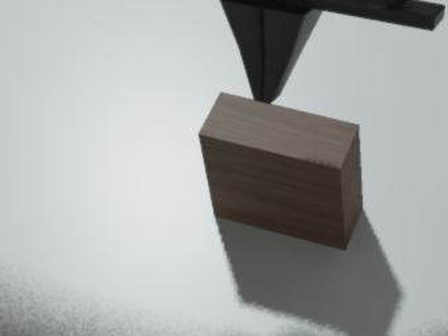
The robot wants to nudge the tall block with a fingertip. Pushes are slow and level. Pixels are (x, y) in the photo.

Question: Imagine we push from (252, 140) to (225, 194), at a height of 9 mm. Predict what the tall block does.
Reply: It slides, and turns counterclockwise by about 20° (seen from above).
